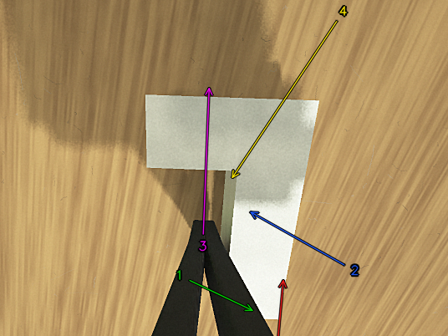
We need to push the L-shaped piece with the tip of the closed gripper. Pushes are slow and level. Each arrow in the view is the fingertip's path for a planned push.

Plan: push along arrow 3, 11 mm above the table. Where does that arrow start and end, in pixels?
From [203, 234] to [209, 88]

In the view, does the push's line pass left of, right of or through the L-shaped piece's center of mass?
Left of it

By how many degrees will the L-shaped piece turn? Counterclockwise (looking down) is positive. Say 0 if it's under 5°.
-15
